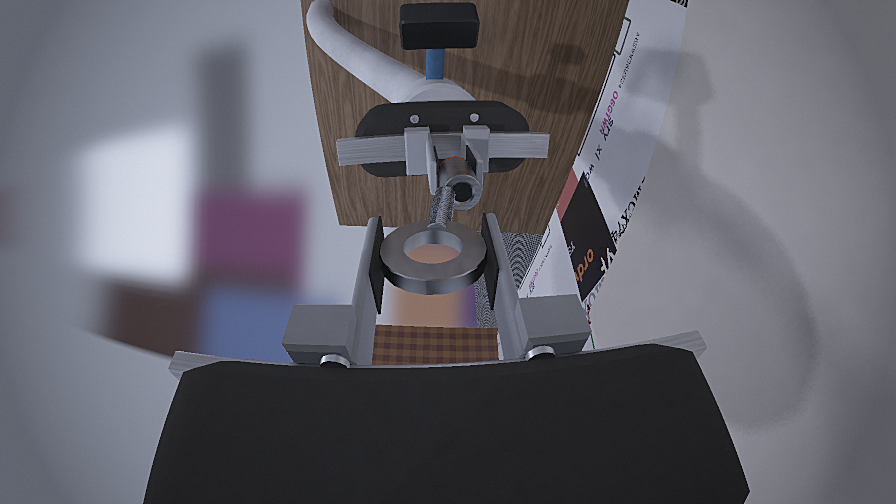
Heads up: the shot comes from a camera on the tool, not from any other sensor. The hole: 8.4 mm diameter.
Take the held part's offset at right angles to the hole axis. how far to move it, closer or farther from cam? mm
farther, 2 mm
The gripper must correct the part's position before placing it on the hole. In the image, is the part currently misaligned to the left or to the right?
To the left
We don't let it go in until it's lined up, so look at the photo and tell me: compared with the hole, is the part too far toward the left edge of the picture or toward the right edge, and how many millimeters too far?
Toward the left edge, 7 mm
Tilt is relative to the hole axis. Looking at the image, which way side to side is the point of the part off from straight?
Right
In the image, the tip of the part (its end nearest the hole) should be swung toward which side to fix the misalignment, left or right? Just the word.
left
